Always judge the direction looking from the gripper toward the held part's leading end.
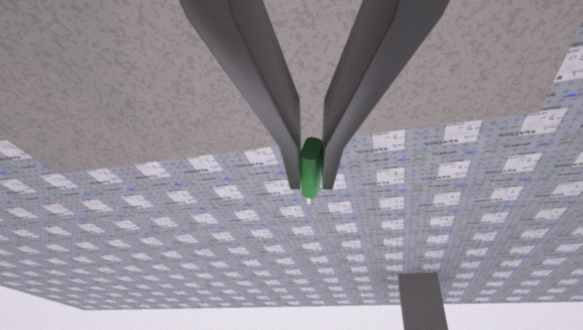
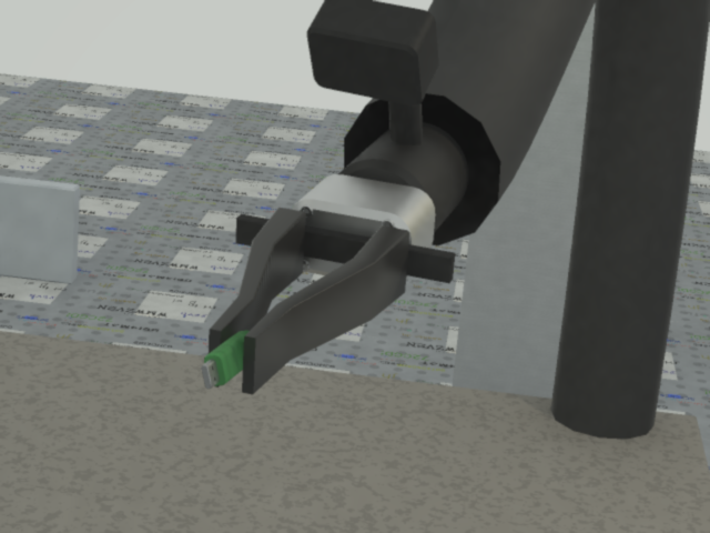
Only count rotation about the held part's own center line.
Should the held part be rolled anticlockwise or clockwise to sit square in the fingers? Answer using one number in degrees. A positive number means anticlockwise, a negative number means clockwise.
17
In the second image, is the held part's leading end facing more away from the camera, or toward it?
Toward
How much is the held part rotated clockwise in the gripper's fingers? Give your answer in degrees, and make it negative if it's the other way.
17
